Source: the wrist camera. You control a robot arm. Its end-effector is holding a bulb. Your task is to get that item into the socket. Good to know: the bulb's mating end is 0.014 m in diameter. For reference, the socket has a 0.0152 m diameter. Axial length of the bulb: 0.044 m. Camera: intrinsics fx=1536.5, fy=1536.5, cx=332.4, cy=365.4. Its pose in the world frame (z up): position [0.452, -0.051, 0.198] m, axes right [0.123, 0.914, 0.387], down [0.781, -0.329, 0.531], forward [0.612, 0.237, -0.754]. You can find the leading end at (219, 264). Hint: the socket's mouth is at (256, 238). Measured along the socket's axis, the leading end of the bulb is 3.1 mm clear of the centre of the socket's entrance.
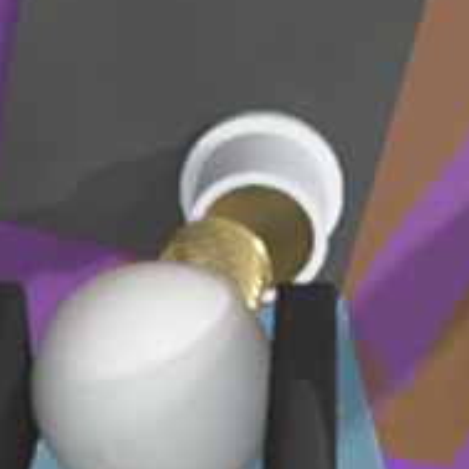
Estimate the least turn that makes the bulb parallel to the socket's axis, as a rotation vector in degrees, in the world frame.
[-10, 1, -1]

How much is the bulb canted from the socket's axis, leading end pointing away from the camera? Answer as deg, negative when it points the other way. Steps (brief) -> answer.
Leading end at (219, 264)
30 mm back along its center line: (157, 382)
If it were straight, that would be at (201, 379)
The difference has a component of 10.6 px away from the camera
At about 7.82 px/mm, that's 10.6 / 7.82 = 1.4 mm
Its rear end leans asin(1.4 / 30) = 3° that way, so its leading end points toward the camera
Answer: -3

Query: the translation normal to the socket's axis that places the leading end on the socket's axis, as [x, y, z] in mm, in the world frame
[-1.6, 4.7, 1.6]

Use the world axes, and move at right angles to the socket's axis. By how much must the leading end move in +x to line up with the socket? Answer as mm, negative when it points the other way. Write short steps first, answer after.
Move right ≈ 4.3 mm, along [0.26, 0.88, 0.40]
Move away from the camera ≈ -2.9 mm, along [0.95, -0.31, 0.04]
x: 4.3 × 0.26 + -2.9 × 0.95 = -1.6 mm
Answer: -1.6

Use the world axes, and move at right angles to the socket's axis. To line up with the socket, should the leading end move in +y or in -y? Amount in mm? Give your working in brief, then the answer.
Move right ≈ 4.3 mm, along [0.26, 0.88, 0.40]
Move away from the camera ≈ -2.9 mm, along [0.95, -0.31, 0.04]
y: 4.3 × 0.88 + -2.9 × -0.31 = 4.7 mm
Answer: +y, 4.7 mm
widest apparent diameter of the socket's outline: 118 px
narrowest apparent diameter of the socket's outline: 107 px
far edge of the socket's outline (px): (249, 291)
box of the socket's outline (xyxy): [197, 184, 315, 291]
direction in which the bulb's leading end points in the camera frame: [0.17, -0.49, 0.85]
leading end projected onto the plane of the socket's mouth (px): (220, 254)
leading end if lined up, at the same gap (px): (255, 248)
